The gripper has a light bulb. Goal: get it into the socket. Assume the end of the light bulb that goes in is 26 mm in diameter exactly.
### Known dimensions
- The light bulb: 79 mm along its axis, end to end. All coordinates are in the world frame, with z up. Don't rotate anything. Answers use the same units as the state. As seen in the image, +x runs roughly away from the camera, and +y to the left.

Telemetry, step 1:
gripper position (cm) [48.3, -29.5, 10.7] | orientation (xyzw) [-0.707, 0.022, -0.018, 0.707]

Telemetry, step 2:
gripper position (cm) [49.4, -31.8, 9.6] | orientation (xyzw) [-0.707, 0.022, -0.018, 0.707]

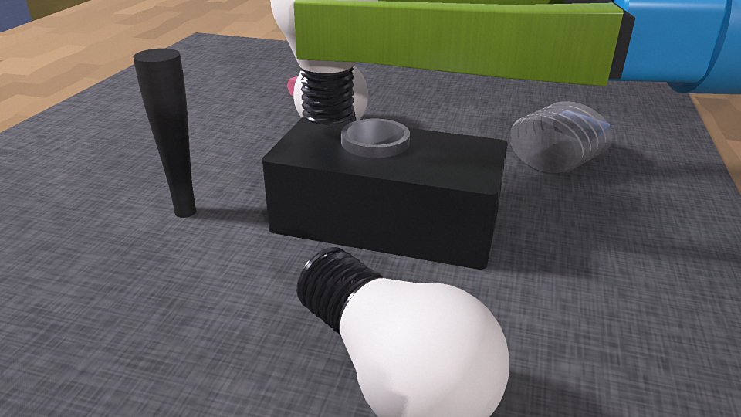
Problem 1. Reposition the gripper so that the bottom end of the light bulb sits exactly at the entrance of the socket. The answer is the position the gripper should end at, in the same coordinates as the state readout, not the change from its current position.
[47.9, -34.1, 9.3]
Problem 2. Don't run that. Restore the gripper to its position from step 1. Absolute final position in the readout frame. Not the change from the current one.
[48.3, -29.5, 10.7]
